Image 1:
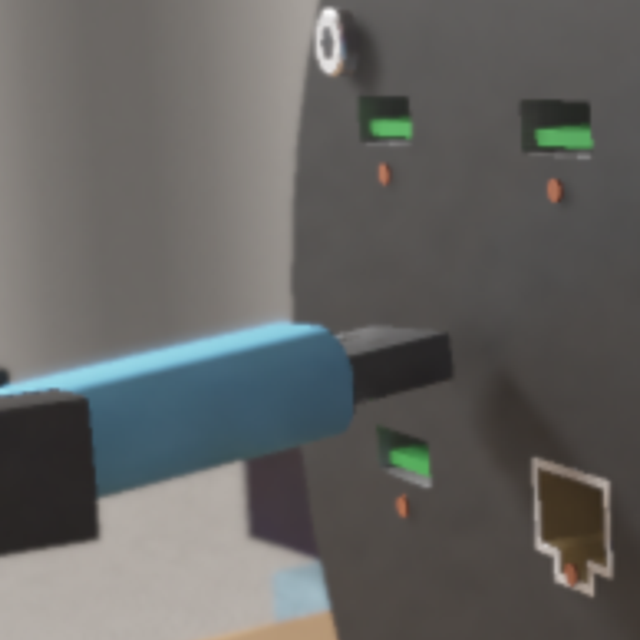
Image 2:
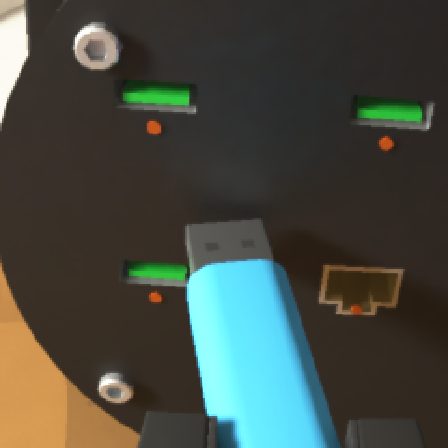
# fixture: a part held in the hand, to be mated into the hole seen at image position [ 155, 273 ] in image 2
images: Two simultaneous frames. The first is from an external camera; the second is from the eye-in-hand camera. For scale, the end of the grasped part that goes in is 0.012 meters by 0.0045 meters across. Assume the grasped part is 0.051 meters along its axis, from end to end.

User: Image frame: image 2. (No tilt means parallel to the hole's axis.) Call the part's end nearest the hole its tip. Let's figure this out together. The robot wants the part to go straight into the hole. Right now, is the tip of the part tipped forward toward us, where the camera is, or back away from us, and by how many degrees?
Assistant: Forward toward us, 3 degrees.

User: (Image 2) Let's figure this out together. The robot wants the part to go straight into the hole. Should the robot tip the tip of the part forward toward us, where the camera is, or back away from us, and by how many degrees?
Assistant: Back away from us, 3 degrees.

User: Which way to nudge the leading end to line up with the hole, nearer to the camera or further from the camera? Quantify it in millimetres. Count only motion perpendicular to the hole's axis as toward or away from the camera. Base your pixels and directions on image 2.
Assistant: further, 13 mm

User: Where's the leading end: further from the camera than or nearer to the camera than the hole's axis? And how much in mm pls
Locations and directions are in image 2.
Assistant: nearer, 13 mm

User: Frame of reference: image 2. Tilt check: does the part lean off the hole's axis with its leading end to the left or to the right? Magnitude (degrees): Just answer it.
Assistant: left, 12°

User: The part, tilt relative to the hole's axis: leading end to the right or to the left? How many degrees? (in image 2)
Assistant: left, 12°

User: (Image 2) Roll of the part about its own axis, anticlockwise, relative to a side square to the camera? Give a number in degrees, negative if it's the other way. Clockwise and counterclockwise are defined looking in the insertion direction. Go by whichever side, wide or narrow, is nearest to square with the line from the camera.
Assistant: -11

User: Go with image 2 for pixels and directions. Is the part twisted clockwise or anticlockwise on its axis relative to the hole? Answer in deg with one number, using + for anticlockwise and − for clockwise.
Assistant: 1
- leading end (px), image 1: [414, 351]
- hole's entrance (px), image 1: [402, 455]
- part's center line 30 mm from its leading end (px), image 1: [144, 419]
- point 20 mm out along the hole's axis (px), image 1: [216, 482]
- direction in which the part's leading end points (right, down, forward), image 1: [0.82, -0.22, 0.53]
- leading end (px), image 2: [224, 232]
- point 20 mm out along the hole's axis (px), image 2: [140, 358]
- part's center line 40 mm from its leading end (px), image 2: [275, 444]
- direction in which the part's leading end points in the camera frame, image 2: [-0.22, -0.58, 0.78]
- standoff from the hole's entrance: 3 mm
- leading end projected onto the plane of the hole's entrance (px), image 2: [225, 219]
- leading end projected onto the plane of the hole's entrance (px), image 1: [445, 347]
